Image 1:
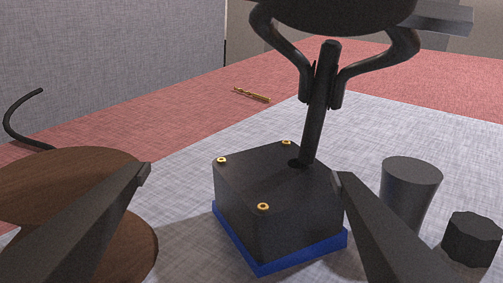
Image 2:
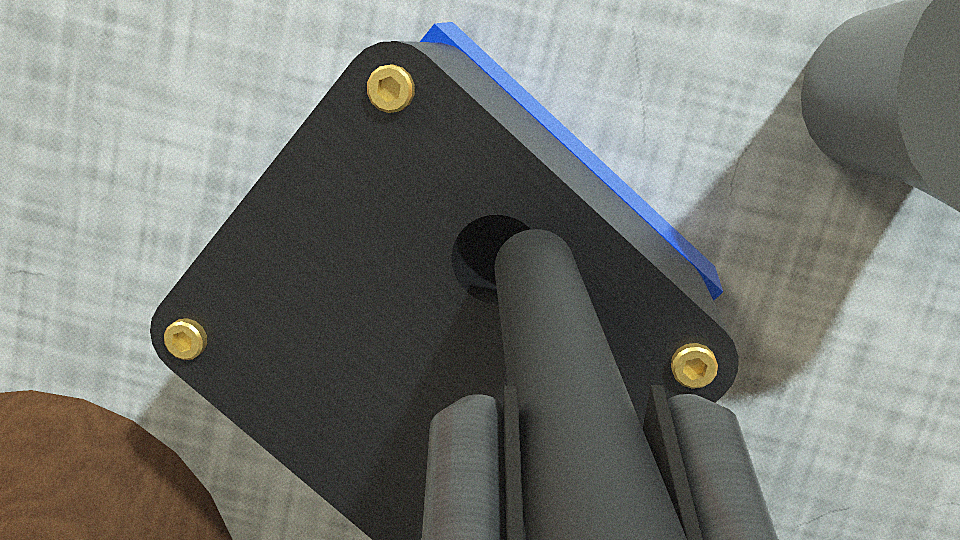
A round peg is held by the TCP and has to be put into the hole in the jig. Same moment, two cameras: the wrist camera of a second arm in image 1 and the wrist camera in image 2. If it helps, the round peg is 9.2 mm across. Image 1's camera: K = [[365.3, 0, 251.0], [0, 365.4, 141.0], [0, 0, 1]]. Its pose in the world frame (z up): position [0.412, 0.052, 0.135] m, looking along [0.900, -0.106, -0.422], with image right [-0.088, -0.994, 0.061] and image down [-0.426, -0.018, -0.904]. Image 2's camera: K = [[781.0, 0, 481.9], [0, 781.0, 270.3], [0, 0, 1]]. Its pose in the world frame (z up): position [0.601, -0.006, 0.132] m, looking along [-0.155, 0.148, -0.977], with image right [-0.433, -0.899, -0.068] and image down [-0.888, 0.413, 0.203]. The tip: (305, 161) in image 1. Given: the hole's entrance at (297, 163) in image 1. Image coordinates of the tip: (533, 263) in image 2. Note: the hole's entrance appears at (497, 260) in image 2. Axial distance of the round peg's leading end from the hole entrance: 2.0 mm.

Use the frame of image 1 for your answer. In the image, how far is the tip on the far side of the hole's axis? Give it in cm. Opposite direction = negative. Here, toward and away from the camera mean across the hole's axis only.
-0.07
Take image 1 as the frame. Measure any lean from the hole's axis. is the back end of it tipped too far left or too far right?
right
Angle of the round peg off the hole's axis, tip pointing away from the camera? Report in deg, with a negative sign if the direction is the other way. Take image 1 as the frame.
+7
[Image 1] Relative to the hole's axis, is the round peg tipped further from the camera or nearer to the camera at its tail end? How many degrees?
7 degrees nearer
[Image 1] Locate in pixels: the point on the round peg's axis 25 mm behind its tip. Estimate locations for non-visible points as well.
(314, 122)
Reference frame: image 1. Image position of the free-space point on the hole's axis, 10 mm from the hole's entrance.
(297, 147)
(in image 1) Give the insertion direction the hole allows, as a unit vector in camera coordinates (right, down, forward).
[0.02, 0.89, 0.46]
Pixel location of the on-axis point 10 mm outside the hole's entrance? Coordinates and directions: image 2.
(486, 284)
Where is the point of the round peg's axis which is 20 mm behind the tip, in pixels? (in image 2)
(552, 337)
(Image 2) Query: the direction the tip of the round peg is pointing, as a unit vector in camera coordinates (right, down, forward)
[-0.03, -0.35, 0.93]
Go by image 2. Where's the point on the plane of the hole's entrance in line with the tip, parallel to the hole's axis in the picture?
(534, 258)
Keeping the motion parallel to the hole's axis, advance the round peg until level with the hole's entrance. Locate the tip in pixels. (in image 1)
(305, 164)
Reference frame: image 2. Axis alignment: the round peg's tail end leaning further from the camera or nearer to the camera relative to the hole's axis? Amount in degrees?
2 degrees further
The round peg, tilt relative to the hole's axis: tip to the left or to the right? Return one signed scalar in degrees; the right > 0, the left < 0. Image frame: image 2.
-10
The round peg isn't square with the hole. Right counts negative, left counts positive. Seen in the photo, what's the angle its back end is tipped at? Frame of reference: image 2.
-10°
